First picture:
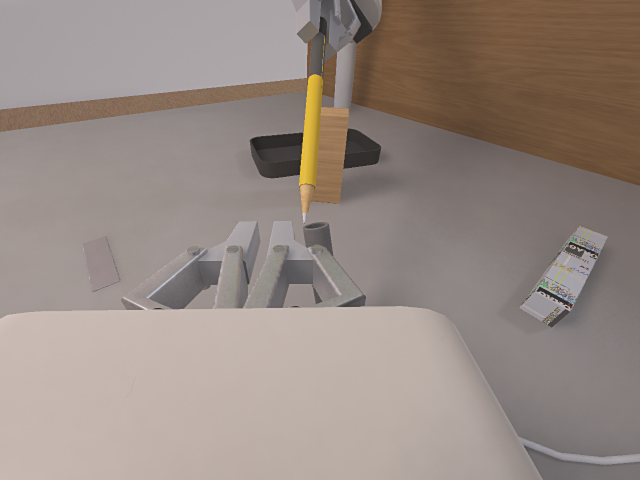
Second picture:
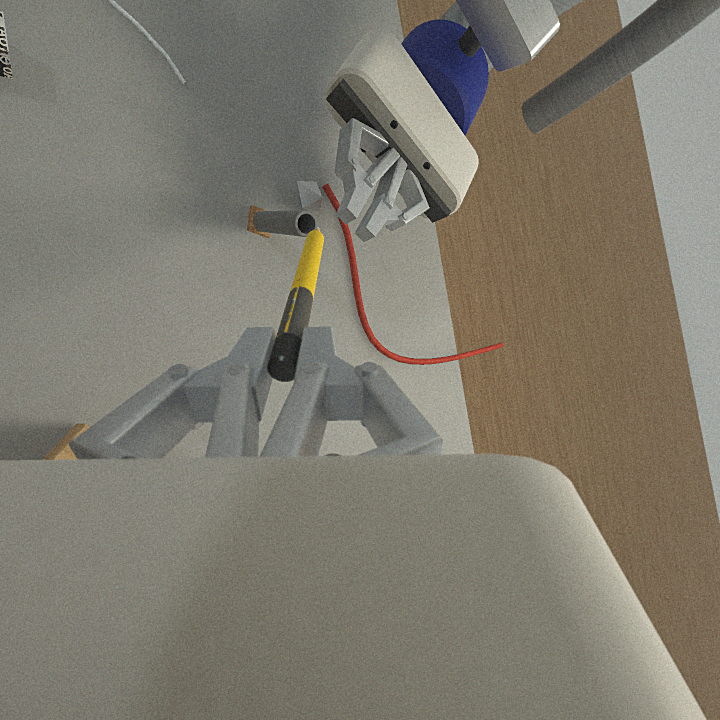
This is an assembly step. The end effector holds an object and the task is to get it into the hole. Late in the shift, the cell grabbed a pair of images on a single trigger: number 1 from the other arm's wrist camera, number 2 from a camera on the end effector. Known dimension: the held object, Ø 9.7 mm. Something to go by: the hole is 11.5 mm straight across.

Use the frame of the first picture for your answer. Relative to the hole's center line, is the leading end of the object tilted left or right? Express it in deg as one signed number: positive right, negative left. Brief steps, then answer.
Leading end at [304, 223]
50 mm back along its center line: [310, 144]
If it were straight, that would be at [288, 127]
The difference has a component of 19.8 px right
At about 1.8 px/mm, that's 19.8 / 1.8 = 11.0 mm
Its back end leans asin(11.0 / 50) = 13° that way, so its leading end points left
Final answer: -13

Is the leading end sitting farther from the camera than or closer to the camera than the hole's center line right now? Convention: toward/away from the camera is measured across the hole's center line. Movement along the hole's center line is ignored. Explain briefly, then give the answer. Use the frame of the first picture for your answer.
The first picture: leading end at [304, 223], hole at [315, 225]
The second picture: leading end at [318, 227], hole at [306, 223]
Let g be the gap along the axis, d the offset away from the first picture's camera, and s the offset to the right in the first picture
s ≈ -6.1 mm
In the first picture it looks 2.3 mm out along the axis: 0.97 g + 0.23 d = 2.3
In the second picture it looks 1.9 mm across the axis (down is positive): 0.79 d - 0.61 s = 1.9
Solving: g = 2.9 mm, d = -2.3 mm
Final answer: closer

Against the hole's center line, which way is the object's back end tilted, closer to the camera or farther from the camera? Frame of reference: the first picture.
farther

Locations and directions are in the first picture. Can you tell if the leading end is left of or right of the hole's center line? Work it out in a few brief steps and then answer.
Leading end at [304, 223], hole at [315, 225]
Gap along the axis ≈ 2.9 mm
Pushed straight in, it lands at [305, 228]
Its miss has a component of 10.8 px left
Scale that way ≈ 1.75 px/mm
Offset = 10.8 / 1.75 = 6.2 mm
Final answer: left
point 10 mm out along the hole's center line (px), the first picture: [313, 208]
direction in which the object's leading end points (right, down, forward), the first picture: [-0.07, 0.97, -0.24]
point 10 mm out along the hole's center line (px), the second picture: [313, 224]
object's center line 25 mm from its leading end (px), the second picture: [314, 240]
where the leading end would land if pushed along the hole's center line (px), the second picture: [315, 227]
